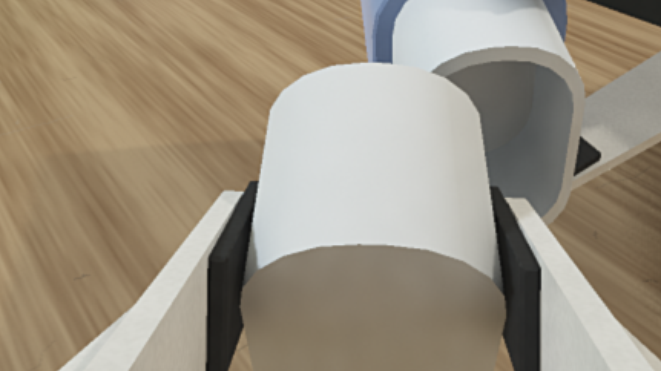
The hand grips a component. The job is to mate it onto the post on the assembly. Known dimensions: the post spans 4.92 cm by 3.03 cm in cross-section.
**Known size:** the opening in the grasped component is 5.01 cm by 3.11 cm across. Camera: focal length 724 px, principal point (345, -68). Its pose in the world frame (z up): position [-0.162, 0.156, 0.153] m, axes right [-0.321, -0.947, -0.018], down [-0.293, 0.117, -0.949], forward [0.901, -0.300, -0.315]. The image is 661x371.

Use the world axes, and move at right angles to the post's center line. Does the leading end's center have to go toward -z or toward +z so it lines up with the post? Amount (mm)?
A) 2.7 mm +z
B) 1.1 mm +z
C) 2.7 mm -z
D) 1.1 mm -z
D
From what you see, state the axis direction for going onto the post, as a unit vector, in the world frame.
[0.94, -0.27, 0.21]
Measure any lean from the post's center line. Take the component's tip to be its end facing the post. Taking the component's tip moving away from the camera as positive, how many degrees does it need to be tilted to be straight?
4°
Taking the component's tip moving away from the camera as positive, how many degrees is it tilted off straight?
-4°
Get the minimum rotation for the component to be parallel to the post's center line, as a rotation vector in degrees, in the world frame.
[0, 6, 5]
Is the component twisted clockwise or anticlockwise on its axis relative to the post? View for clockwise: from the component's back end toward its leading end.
Clockwise
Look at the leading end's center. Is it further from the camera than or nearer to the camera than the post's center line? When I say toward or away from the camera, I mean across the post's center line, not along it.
Nearer
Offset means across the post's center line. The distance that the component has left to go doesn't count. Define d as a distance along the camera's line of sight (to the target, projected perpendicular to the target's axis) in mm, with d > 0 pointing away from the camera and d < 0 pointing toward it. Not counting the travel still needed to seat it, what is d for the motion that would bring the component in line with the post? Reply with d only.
5.2
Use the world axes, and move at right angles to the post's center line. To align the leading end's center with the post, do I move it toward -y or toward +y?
-y
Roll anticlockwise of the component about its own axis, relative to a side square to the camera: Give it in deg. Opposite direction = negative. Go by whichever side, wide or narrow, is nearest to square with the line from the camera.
0
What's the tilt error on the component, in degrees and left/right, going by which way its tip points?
6° right
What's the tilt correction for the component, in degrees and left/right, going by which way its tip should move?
6° left
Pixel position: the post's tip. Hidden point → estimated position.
(492, 156)
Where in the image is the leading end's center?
(373, 172)
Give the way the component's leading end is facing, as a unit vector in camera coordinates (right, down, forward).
[0.04, -0.59, 0.81]
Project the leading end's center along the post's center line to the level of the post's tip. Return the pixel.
(371, 156)
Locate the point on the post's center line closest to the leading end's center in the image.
(496, 171)
